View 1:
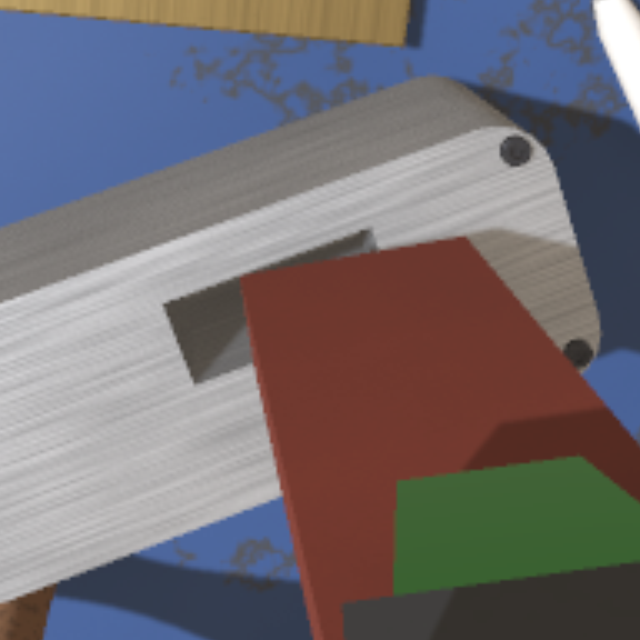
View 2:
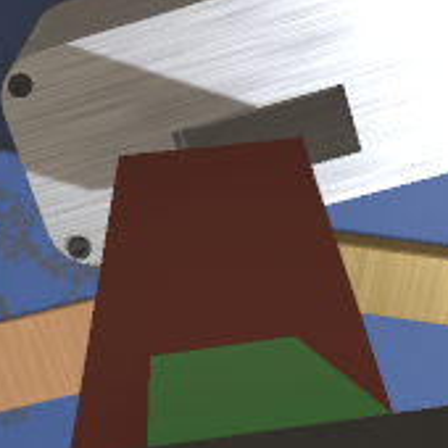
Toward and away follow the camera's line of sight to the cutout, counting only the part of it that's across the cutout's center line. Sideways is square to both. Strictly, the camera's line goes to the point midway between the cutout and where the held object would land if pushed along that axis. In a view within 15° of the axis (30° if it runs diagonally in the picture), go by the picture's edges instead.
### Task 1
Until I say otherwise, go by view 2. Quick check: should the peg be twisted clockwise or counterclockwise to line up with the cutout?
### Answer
counterclockwise

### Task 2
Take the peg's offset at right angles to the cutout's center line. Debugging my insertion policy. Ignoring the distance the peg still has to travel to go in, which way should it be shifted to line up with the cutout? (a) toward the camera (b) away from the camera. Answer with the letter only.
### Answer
a

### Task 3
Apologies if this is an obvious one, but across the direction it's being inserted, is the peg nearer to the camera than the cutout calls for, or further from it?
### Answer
further

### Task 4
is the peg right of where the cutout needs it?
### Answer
no

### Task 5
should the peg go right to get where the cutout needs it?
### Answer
yes

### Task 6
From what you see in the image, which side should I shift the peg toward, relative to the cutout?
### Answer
The right
